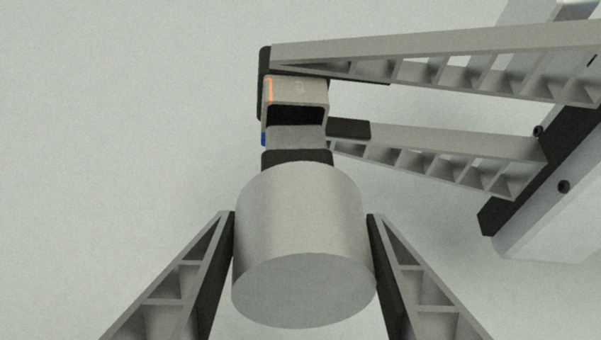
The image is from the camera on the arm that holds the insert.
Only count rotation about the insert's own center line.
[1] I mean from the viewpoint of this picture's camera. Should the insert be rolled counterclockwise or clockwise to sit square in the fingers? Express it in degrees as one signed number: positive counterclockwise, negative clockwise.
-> 1.6
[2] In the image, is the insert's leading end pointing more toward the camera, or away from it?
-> away
